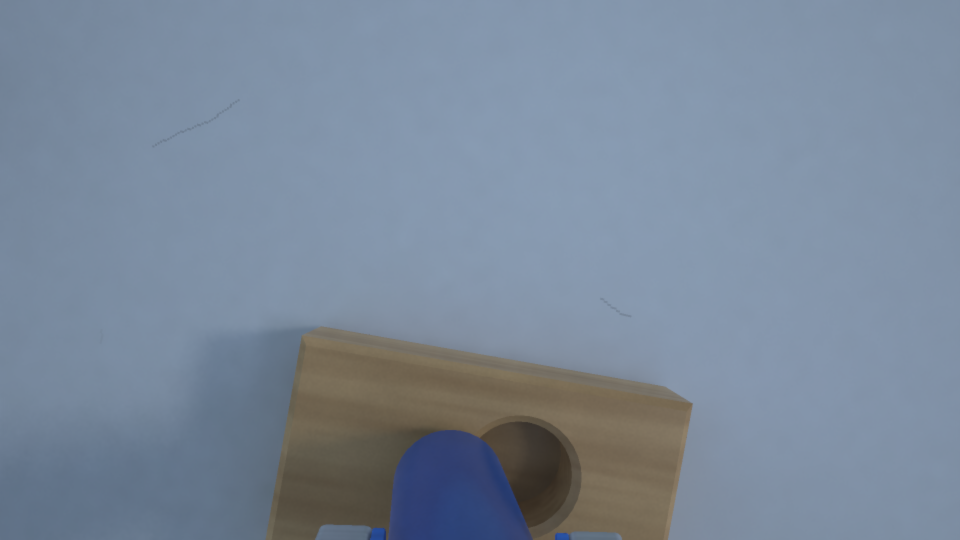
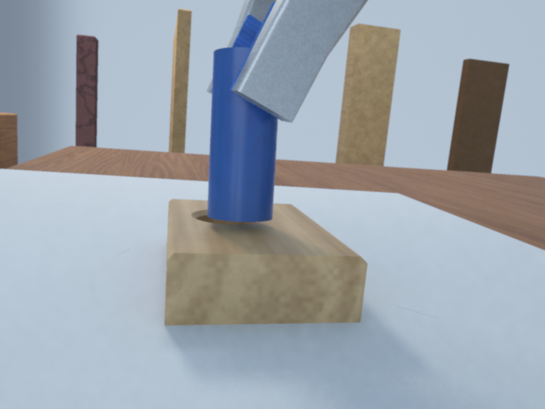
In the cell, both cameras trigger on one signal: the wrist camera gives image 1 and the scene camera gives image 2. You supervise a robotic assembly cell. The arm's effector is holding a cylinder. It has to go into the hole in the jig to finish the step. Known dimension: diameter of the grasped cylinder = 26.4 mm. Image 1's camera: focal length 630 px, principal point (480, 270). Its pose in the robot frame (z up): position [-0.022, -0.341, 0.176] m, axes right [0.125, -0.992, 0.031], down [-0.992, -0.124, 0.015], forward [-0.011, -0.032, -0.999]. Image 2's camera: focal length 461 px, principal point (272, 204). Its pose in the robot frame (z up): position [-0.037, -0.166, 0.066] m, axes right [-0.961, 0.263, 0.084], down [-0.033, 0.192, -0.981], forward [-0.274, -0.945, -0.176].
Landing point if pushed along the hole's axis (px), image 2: (239, 225)
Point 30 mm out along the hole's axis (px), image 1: (533, 530)
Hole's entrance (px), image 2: (226, 216)
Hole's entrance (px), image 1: (518, 478)
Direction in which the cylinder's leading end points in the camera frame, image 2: [-0.05, 0.99, 0.11]
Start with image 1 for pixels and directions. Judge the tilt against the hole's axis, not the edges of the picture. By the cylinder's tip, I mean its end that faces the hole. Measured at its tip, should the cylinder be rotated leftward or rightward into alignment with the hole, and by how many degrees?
Rightward, 4°
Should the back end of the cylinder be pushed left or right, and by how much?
Left, 4°
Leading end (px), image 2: (239, 216)
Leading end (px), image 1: (449, 485)
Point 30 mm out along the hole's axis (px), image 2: (231, 147)
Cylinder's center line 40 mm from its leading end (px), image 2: (244, 116)
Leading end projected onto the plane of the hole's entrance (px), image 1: (449, 479)
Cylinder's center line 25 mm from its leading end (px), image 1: (456, 529)
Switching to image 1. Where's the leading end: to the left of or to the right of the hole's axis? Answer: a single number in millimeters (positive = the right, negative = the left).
-16.9
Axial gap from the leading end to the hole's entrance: 3.6 mm
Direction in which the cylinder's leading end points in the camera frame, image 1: [-0.10, -0.01, 0.99]
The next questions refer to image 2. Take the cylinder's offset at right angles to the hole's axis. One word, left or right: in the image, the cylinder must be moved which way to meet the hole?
left
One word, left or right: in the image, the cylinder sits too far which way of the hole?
right
